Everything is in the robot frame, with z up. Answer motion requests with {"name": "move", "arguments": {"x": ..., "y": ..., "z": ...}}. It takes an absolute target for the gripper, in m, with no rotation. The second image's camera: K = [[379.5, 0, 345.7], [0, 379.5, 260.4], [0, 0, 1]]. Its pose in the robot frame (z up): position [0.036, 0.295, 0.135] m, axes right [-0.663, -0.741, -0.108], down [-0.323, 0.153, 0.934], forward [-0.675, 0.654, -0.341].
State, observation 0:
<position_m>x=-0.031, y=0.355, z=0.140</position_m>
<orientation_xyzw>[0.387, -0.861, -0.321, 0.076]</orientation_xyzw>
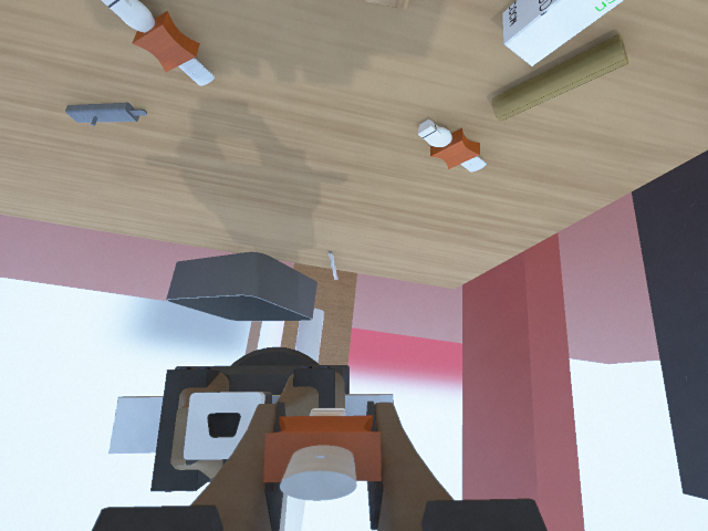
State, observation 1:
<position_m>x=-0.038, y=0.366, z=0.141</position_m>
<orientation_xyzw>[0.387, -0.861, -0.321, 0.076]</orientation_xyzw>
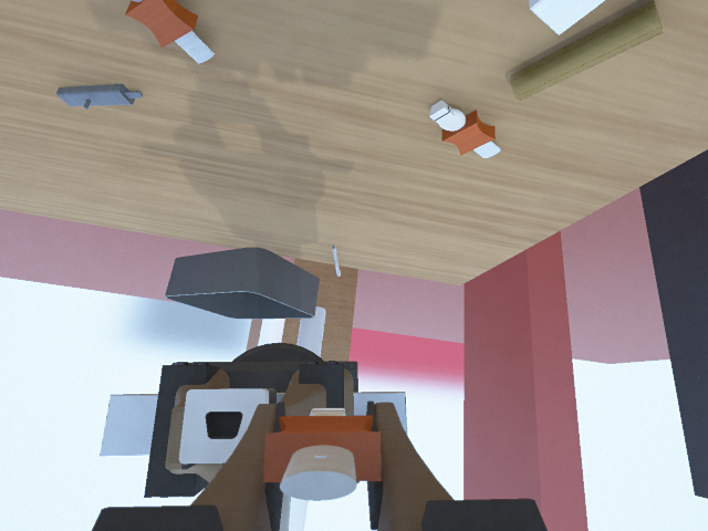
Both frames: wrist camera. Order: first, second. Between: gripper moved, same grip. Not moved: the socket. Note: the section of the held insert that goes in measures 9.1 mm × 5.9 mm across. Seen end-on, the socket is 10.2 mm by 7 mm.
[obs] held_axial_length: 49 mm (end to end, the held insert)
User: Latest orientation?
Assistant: [0.387, -0.861, -0.321, 0.076]

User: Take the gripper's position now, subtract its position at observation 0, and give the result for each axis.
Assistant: x=-0.007, y=0.011, z=0.001

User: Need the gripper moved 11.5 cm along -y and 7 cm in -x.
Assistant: {"name": "move", "arguments": {"x": -0.108, "y": 0.251, "z": 0.141}}

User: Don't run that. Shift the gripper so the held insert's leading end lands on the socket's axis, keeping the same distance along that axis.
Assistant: {"name": "move", "arguments": {"x": -0.018, "y": 0.386, "z": 0.146}}
